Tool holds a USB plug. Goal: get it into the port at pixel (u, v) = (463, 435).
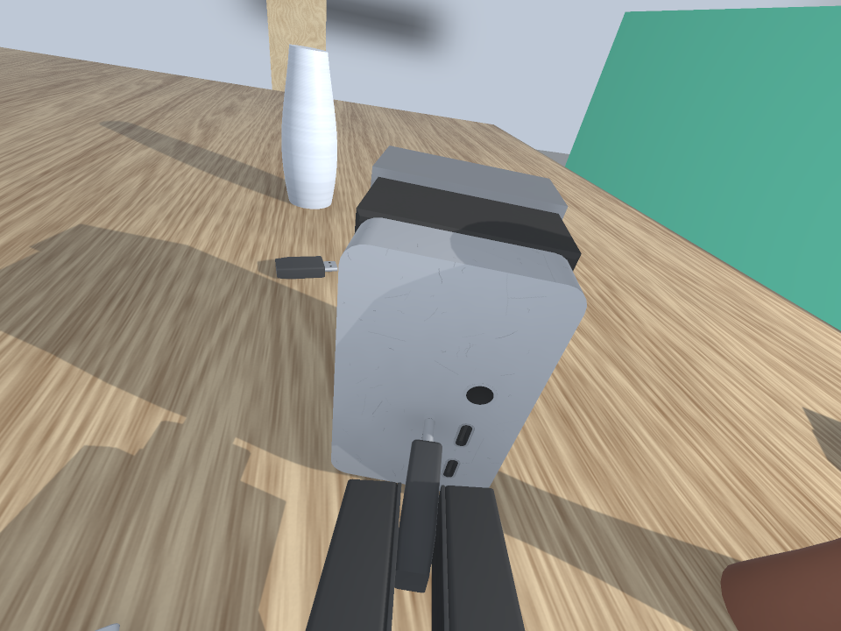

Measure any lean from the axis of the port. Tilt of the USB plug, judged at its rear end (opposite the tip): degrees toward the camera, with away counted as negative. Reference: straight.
-4°
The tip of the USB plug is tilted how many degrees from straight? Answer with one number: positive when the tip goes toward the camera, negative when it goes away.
+4°
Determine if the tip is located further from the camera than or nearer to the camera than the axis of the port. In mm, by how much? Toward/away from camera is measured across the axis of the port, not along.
4.2 mm nearer
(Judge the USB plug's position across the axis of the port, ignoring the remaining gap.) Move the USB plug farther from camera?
Yes
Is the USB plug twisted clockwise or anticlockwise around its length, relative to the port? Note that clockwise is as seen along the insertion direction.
anticlockwise
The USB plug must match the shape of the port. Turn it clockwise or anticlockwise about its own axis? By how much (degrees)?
5 degrees clockwise
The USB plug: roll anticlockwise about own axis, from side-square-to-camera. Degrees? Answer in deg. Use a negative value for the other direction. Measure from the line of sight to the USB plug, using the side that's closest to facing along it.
-1
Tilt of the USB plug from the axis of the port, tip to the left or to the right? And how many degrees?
1 degree right
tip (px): (428, 427)
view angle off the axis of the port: 54 degrees
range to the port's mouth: 9.4 cm
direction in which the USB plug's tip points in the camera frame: [0.12, -0.64, 0.76]
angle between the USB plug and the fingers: 6 degrees
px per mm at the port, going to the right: 4.1
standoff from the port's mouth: 1.6 mm
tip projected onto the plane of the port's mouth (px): (429, 422)
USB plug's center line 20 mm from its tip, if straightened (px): (420, 514)
